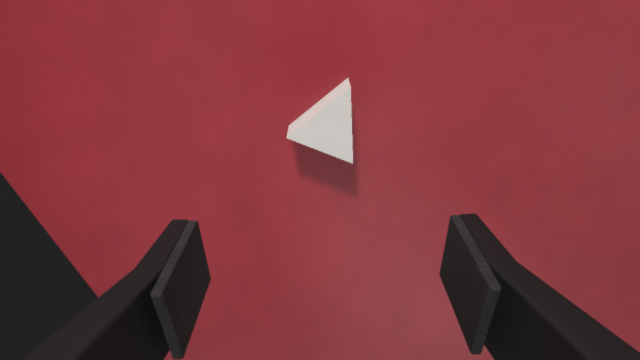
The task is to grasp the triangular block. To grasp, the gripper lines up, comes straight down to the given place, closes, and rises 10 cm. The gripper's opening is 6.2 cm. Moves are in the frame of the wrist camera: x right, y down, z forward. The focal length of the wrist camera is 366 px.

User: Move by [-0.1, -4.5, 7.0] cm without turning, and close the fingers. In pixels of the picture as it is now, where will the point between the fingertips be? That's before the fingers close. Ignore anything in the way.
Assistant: [320, 118]

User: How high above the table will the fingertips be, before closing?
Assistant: 0.6 cm

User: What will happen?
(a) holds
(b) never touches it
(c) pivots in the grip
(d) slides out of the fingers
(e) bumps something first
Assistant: a

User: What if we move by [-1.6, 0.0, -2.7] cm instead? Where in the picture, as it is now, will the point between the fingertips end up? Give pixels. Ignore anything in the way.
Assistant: [241, 275]

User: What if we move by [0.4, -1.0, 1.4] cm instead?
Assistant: [335, 207]

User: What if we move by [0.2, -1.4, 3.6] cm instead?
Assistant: [327, 191]

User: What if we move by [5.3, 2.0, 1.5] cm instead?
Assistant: [499, 306]
